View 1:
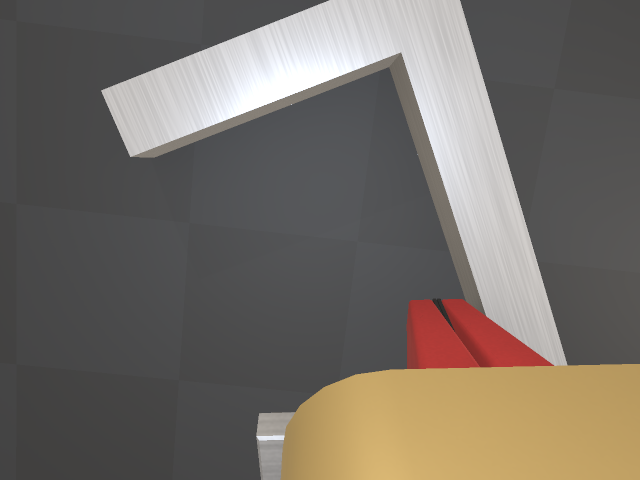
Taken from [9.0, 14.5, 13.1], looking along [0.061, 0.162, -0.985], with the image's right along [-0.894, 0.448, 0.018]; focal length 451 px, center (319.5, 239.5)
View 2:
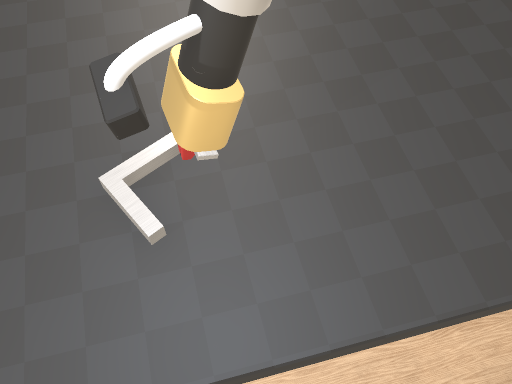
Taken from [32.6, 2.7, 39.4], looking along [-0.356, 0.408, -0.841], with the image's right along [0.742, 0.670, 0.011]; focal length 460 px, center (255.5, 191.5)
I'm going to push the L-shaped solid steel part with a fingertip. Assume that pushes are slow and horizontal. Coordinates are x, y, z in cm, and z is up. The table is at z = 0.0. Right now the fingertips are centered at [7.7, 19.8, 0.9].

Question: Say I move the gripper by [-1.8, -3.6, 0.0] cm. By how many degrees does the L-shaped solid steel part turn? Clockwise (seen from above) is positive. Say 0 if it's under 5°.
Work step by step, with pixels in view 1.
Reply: The push goes from [434, 312] to [441, 167].
In view 1, it goes mostly up.
The center of mass is at [404, 174].
The push's line passes right of the center of mass.
Pushing up, right of the center of mass, turns it counterclockwise.
Answer: -12

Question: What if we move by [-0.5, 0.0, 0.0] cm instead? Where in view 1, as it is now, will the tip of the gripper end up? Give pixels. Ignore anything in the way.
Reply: [451, 304]

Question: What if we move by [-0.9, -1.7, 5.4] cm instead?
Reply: [536, 306]

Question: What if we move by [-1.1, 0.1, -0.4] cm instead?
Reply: [466, 292]

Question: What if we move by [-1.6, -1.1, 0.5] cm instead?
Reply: [477, 257]
